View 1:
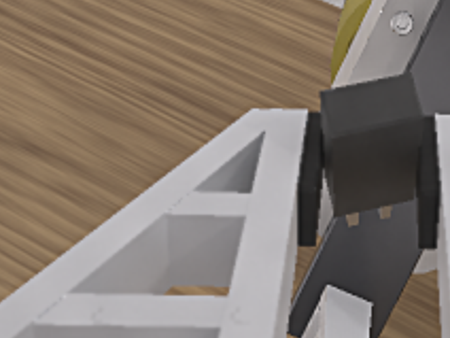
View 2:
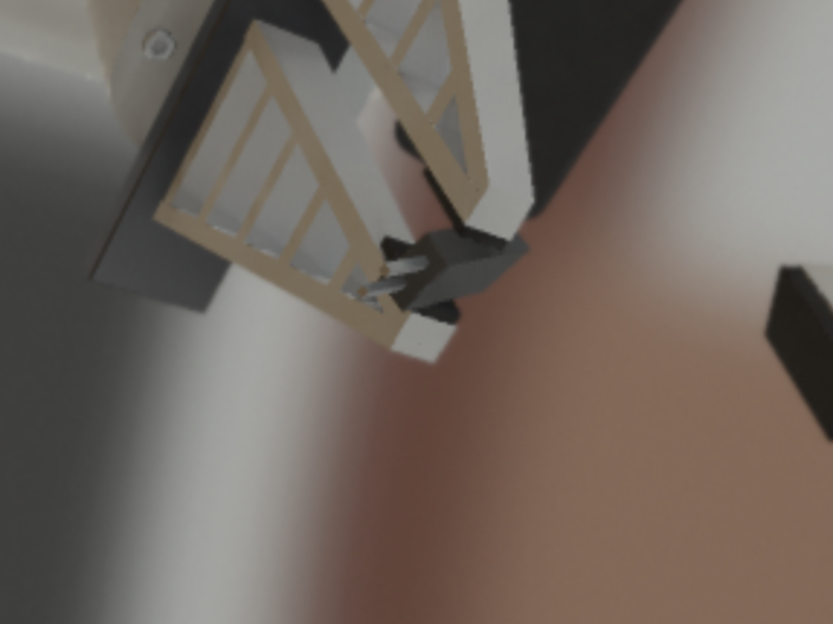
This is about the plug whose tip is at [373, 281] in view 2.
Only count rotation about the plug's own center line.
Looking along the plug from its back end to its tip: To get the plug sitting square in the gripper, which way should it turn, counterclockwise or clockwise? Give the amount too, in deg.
Clockwise, 15 deg
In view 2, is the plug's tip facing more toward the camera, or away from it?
Toward
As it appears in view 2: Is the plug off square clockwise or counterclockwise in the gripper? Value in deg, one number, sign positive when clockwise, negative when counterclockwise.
15
